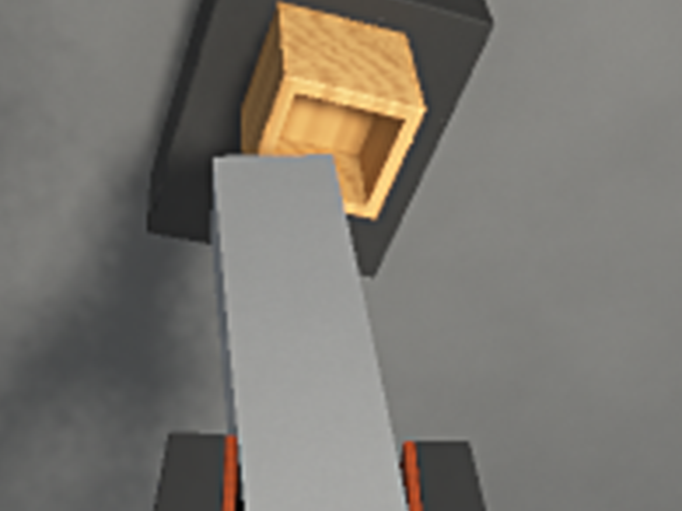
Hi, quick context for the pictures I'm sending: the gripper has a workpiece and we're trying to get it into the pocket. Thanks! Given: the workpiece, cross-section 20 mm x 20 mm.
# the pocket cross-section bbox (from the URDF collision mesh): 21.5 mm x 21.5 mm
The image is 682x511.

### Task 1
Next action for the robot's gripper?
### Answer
Swing the workpiece's tail end 3° left, pivoting on its tip. Turn it 14° clockwise, as seen from its tail end. Move the workpiece 12 mm right and 5 mm to the far side. Then slide it straight in.

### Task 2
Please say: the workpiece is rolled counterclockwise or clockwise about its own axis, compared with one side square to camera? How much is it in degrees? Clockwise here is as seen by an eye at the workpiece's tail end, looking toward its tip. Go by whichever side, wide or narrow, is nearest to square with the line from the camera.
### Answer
9° clockwise

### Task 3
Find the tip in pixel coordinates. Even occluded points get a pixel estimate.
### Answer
(270, 199)

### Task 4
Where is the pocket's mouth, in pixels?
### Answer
(332, 151)

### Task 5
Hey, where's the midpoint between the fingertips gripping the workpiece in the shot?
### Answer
(315, 486)

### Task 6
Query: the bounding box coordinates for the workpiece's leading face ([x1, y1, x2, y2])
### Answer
[216, 155, 327, 241]

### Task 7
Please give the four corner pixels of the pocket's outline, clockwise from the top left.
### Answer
(295, 92), (405, 119), (366, 206), (261, 183)

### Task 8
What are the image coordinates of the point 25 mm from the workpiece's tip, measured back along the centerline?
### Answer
(284, 300)

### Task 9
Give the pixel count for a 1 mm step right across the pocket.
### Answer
5.3

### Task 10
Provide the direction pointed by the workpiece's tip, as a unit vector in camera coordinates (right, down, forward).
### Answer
[-0.10, -0.73, 0.67]

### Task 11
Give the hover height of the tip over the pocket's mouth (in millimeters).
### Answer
19

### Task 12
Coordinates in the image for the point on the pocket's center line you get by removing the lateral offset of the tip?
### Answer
(341, 216)

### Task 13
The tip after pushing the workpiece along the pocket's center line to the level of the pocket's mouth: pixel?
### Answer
(266, 134)

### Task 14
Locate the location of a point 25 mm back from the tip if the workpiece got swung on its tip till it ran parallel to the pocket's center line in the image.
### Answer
(275, 298)

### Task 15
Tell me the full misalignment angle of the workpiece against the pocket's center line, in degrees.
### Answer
3
